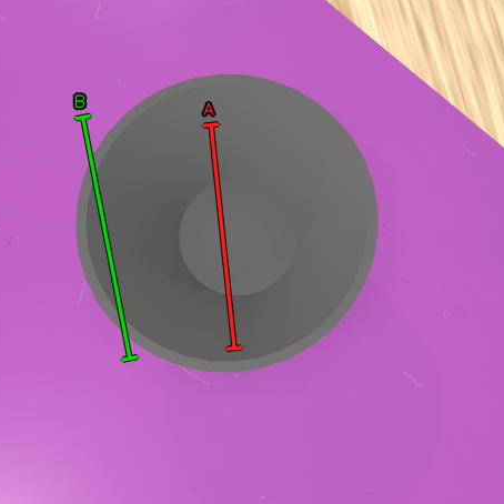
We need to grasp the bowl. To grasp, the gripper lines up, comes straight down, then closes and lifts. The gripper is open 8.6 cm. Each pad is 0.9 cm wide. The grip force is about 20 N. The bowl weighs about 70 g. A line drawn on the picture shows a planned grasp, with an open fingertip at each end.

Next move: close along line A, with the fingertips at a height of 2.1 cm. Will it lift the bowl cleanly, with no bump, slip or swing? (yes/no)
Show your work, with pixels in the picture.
Open fingertips: (211, 124) and (234, 348)
Way in: a finger hits the bowl at (238, 365).
Answer: no
